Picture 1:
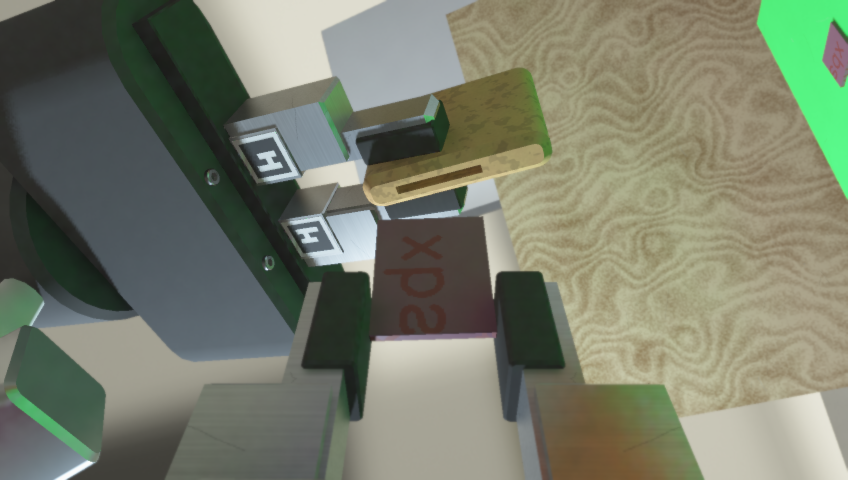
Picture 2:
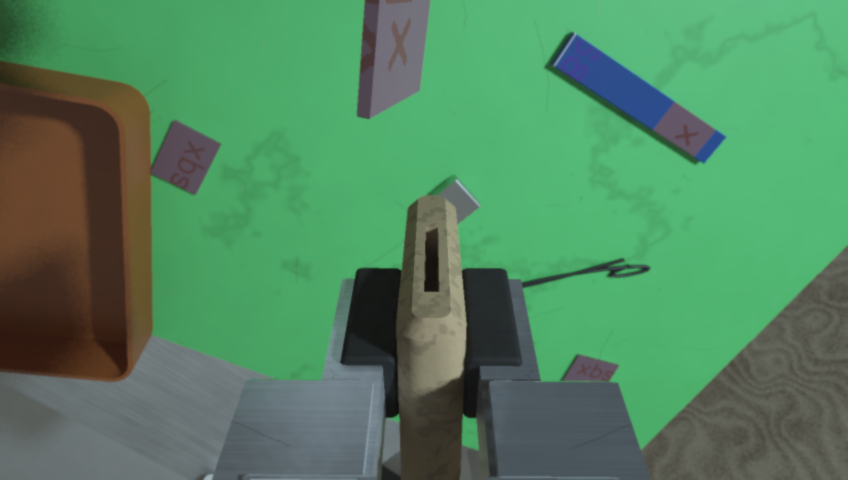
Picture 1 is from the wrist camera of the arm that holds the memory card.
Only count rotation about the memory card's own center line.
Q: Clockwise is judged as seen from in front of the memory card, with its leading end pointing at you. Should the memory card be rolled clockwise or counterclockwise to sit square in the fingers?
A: counterclockwise
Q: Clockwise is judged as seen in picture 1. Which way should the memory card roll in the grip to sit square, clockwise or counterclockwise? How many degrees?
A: clockwise, 2°
